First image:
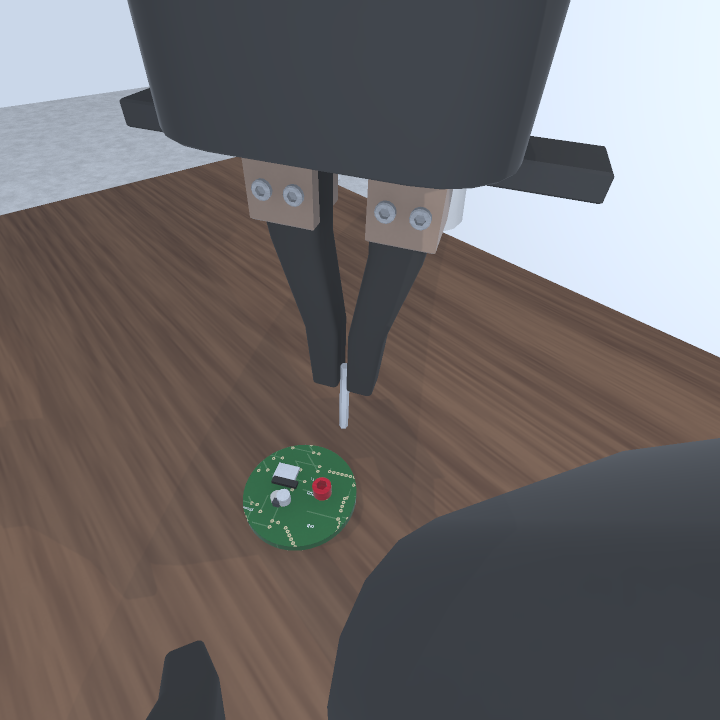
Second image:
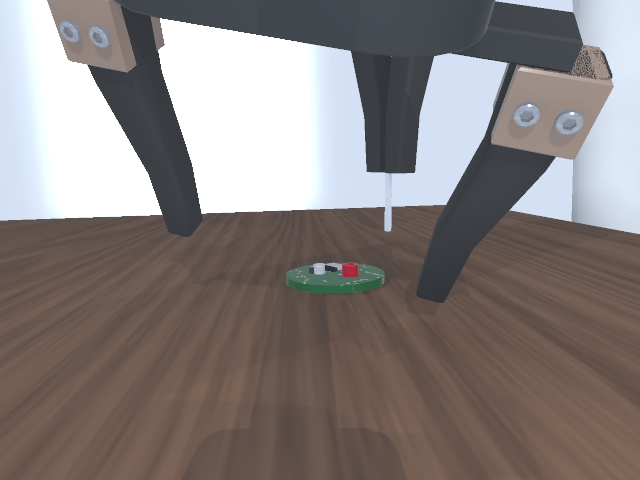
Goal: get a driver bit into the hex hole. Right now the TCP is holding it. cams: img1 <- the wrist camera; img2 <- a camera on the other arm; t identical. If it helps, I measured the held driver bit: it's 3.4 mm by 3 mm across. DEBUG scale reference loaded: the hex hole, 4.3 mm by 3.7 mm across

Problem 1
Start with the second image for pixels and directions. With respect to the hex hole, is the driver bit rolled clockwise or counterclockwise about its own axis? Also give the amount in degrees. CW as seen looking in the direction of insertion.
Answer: Can't tell exactly from this view: probably between 0.0 degrees and 30.0 degrees counterclockwise. A closer look or another angle would help.
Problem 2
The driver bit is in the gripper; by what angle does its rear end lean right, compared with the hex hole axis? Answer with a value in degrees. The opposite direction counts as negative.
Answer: 1.0
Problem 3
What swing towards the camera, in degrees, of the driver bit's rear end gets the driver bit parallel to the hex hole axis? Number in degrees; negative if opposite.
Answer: -2.8
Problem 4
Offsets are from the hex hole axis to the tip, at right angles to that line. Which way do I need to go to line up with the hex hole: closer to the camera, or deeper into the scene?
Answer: Closer to the camera.
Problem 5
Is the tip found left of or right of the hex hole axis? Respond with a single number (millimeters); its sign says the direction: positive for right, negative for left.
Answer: 16.8
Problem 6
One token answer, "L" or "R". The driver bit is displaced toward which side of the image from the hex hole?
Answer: R
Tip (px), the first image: [343, 425]
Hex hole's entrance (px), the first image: [321, 484]
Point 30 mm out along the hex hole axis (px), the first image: [316, 436]
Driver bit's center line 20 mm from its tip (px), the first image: [344, 392]
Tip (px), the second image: [387, 231]
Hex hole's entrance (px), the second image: [350, 264]
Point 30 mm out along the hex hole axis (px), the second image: [348, 195]
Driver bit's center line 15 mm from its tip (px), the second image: [388, 197]
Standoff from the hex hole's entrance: 12.7 mm
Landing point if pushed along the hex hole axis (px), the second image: [388, 258]
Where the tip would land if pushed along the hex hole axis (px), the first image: [344, 445]
